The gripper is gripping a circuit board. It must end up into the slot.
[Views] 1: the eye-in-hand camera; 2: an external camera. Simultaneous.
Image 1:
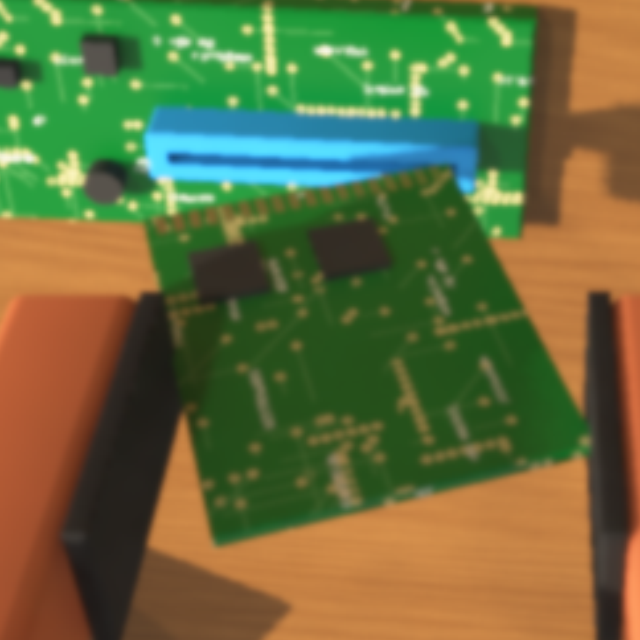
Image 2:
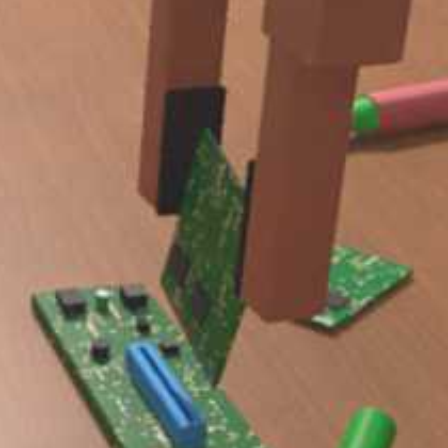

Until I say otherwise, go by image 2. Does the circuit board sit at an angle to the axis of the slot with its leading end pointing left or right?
Left

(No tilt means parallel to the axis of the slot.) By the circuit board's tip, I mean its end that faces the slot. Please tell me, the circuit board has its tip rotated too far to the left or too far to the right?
Too far to the left.

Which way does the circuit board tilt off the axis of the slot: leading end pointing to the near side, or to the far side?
Far side

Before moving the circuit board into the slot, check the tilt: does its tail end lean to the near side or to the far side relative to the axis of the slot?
Near side

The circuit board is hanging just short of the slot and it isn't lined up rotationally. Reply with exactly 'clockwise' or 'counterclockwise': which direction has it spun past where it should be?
counterclockwise

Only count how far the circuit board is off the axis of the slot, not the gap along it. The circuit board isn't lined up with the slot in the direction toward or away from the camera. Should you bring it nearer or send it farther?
Nearer

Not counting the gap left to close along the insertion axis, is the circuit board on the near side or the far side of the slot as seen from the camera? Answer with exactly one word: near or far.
far
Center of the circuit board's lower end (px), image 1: (299, 194)
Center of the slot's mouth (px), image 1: (312, 164)
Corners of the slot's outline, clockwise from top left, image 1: (166, 151), (457, 164), (456, 177), (167, 164)
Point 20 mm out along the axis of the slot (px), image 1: (293, 256)
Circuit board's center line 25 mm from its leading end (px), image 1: (345, 317)
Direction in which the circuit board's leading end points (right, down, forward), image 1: [-0.32, -0.59, 0.74]
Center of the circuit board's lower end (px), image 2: (187, 334)
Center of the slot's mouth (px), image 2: (165, 382)
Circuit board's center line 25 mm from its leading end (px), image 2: (209, 265)
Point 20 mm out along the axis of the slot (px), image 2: (171, 315)
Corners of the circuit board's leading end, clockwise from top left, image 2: (159, 283), (164, 283), (217, 389), (211, 389)
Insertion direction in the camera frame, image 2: [-0.03, 0.89, 0.46]
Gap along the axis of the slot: 13.8 mm
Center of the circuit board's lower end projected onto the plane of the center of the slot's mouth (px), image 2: (182, 380)
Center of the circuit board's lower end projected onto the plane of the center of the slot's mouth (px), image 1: (312, 133)
